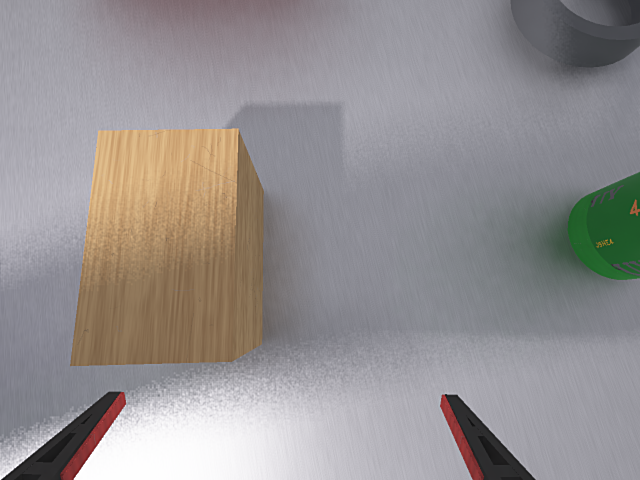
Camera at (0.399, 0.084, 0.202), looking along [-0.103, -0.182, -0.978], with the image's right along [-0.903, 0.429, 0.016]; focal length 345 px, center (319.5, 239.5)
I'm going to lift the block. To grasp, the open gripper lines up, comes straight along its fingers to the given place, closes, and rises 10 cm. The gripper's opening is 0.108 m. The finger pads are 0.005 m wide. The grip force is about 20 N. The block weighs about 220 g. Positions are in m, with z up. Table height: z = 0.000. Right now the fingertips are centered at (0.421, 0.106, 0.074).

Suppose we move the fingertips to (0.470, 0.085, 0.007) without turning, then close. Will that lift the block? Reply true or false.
false
